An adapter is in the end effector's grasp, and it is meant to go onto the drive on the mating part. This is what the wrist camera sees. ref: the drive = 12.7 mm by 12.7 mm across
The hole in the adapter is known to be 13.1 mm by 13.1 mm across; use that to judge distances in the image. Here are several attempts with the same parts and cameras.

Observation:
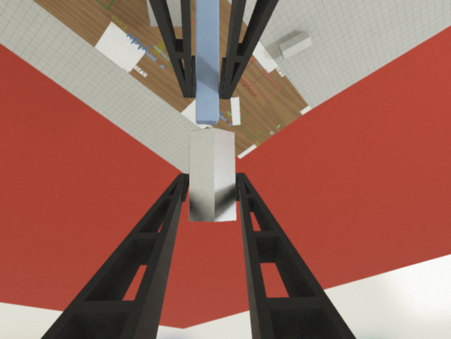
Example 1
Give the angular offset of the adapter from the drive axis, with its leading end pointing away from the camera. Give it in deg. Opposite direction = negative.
7
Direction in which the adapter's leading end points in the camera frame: [-0.01, -0.99, 0.14]
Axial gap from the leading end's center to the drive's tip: 6 mm

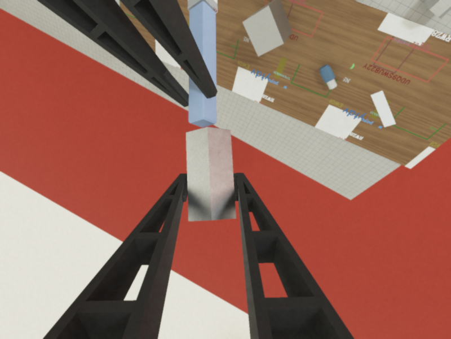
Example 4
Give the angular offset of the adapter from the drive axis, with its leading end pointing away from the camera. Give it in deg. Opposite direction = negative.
2
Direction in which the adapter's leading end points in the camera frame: [-0.06, -0.98, 0.18]
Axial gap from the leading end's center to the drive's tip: 7 mm

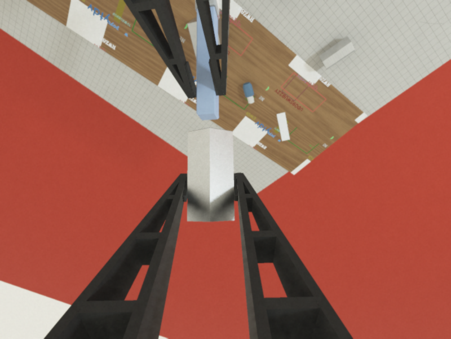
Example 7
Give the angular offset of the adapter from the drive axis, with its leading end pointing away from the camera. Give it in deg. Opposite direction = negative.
0
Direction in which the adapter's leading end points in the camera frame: [-0.01, -0.99, 0.14]
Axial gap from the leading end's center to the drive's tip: 16 mm

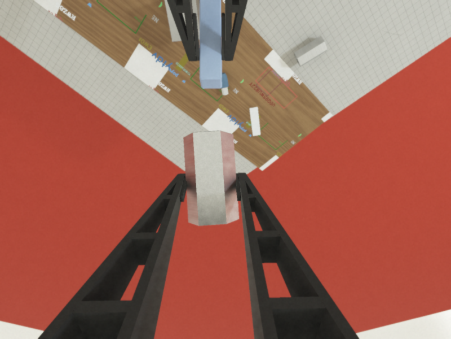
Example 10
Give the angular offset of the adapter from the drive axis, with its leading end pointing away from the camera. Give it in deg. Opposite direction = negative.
-6
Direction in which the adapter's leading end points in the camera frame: [-0.07, -1.00, 0.04]
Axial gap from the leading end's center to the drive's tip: 30 mm

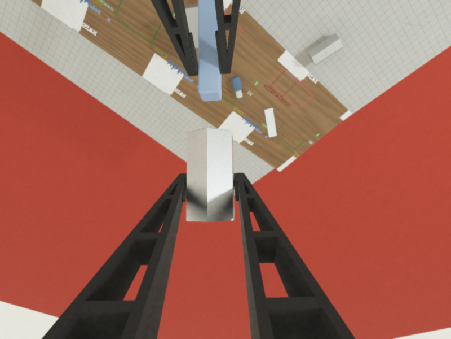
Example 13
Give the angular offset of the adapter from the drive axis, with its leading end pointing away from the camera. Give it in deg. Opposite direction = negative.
0
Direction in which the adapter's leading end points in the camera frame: [-0.01, -0.99, 0.14]
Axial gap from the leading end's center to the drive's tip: 24 mm
